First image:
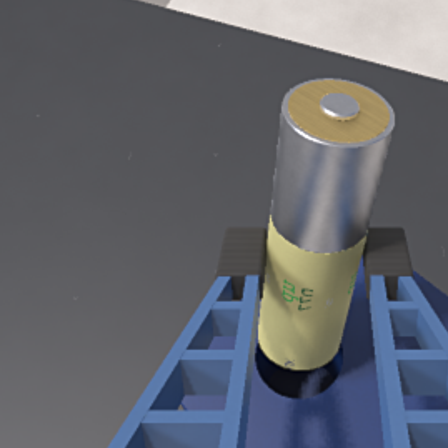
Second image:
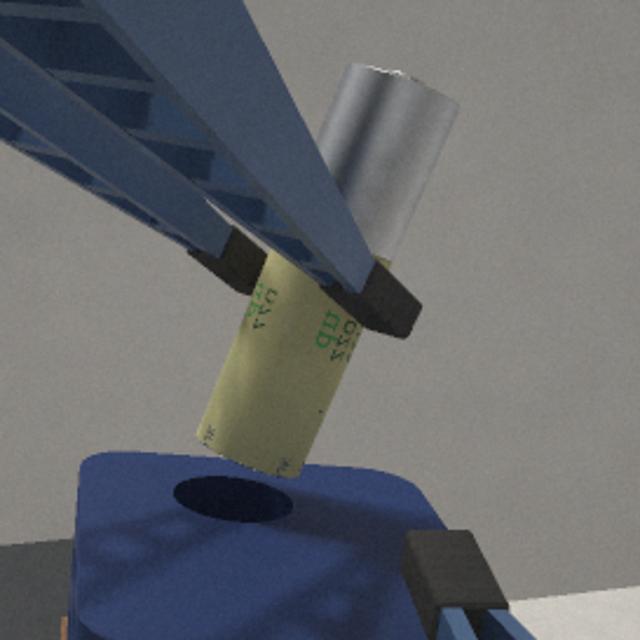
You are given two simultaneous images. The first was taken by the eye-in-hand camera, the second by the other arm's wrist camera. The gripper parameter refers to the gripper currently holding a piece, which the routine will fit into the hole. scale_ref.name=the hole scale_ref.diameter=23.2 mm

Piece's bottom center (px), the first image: (299, 335)
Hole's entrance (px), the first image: (299, 355)
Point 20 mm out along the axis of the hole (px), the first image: (297, 326)
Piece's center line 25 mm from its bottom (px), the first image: (310, 270)
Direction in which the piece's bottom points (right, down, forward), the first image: [-0.12, 0.70, 0.71]
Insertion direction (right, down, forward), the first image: [0.00, 0.49, 0.87]
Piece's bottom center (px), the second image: (246, 456)
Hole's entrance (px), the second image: (233, 498)
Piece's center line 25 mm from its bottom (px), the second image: (299, 332)
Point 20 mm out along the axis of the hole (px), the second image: (246, 398)
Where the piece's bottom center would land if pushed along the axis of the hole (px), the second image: (241, 495)
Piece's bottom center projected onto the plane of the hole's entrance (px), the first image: (299, 347)

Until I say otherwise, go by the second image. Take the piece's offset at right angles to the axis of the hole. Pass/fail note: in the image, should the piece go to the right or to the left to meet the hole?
To the left

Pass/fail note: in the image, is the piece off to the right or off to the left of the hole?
Off to the right

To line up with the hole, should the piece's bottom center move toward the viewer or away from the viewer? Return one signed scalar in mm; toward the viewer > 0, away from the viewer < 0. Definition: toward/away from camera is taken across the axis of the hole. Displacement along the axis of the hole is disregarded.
2

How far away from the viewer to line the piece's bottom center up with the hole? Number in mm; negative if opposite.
-2

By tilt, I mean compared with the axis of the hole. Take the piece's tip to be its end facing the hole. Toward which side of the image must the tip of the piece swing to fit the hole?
Right

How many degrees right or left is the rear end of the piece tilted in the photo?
15° right.

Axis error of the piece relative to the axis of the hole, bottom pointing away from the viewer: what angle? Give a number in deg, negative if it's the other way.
-7

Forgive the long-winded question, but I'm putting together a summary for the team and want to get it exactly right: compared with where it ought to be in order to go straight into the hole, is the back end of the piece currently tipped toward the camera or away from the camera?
Away

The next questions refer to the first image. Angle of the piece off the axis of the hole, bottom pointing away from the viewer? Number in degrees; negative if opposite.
-14

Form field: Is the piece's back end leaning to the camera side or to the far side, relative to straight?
The back end leans 14° to the far side.

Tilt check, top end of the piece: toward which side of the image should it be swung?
Left

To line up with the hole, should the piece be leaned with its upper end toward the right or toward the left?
Its upper end should be leaned toward the left.
